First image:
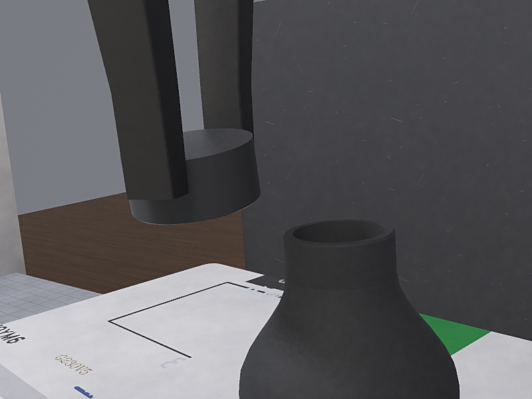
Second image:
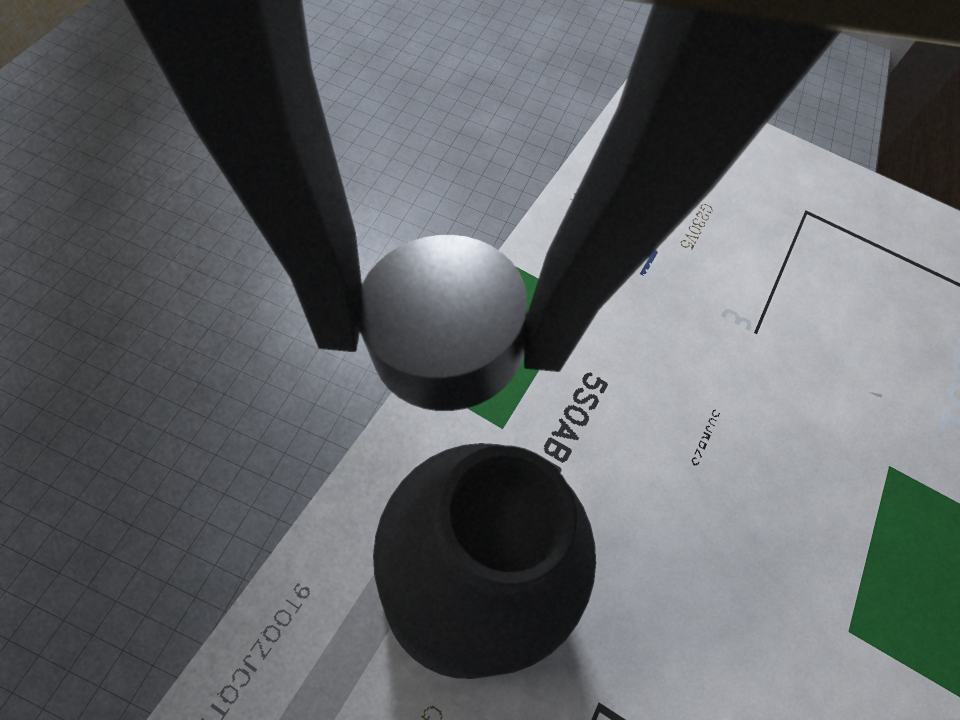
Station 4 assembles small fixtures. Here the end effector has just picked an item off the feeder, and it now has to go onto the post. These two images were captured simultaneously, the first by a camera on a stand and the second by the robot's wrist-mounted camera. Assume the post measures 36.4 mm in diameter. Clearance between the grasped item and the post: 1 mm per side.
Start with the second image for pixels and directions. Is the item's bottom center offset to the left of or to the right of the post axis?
left
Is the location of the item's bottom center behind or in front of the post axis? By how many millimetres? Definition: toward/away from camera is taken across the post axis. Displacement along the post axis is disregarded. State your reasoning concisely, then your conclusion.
The second image: bottom at (448, 341), post at (508, 511)
The first image: bottom at (196, 201), post at (338, 231)
Let g be the gap along the axis, d the offset away from the second image's camera, and s the offset to the right in the second image
s ≈ -26.2 mm
In the second image it looks 30.0 mm out along the axis: 0.28 g + 0.92 d + 0.27 s = 30.0
In the first image it looks 11.6 mm out along the axis: 0.97 g + 0.1 d + 0.21 s = 11.6
Solving: g = 13.9 mm, d = 36.1 mm
Final answer: behind, 36.1 mm
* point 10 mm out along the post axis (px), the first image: (336, 201)
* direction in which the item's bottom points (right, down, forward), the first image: [0.13, 0.94, 0.31]
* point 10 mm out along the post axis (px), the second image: (513, 500)
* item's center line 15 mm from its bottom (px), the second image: (442, 309)
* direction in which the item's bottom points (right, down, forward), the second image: [0.05, 0.48, 0.87]
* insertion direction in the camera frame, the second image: [-0.10, 0.47, 0.88]
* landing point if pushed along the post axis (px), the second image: (445, 365)
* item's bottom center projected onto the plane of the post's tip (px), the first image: (200, 244)
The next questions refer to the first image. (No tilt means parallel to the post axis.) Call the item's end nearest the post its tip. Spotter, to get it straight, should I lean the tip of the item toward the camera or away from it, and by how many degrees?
Toward the camera, 8°
